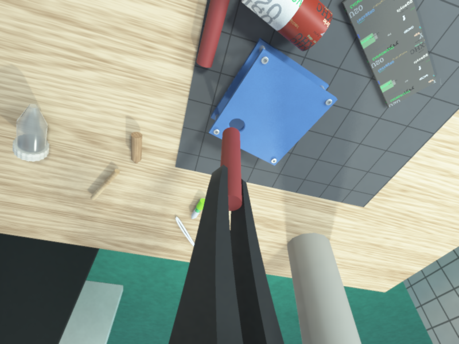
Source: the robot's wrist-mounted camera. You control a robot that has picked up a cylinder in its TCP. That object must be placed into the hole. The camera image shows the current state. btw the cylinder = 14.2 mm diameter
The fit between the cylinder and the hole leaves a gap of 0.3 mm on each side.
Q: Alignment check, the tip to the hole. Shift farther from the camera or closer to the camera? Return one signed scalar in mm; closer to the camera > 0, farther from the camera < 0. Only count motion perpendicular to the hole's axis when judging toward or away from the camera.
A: -16
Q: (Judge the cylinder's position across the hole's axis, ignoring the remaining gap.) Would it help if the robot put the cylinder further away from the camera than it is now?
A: Yes
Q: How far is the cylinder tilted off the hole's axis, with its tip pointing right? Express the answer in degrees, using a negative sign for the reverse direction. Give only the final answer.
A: 0
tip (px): (231, 134)
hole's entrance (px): (236, 125)
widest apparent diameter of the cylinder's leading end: 18 px
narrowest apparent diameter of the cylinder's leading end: 15 px
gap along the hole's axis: 38 mm
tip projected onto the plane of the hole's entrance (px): (231, 111)
